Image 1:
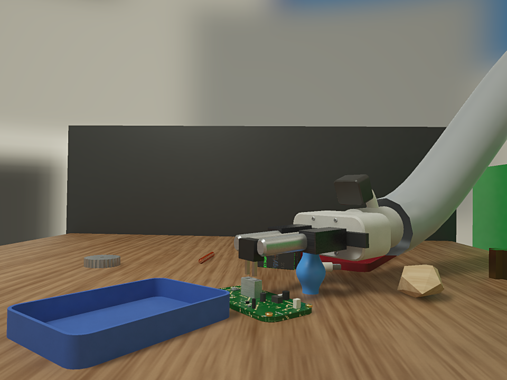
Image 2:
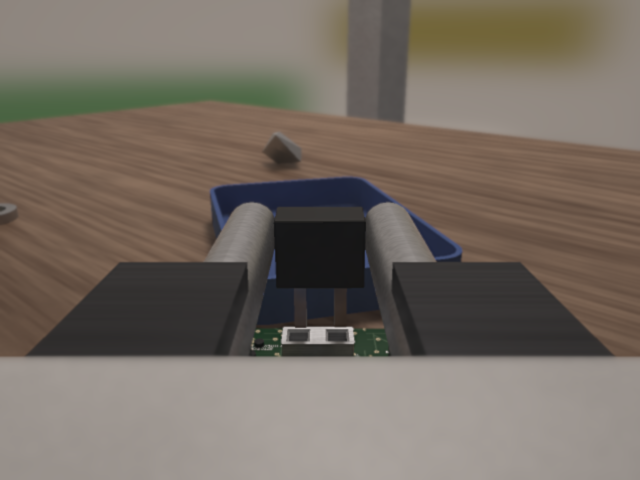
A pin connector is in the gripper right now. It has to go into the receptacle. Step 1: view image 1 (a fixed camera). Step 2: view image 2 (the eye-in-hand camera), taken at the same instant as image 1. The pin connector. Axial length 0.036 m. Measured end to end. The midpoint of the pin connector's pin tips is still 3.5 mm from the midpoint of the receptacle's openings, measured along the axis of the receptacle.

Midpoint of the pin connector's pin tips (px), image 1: (250, 275)
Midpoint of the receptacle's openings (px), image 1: (251, 278)
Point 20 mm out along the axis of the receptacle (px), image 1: (251, 258)
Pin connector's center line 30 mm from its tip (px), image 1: (251, 244)
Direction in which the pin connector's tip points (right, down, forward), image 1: [-0.02, 1.00, -0.01]
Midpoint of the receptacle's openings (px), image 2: (317, 335)
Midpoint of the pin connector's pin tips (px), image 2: (320, 324)
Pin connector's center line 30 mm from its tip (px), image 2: (319, 233)
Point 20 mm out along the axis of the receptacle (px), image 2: (317, 276)
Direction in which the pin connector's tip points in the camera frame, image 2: [0.01, 0.93, 0.36]
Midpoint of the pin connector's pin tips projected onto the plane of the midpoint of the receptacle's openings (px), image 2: (320, 334)
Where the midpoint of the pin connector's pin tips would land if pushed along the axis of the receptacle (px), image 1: (250, 278)
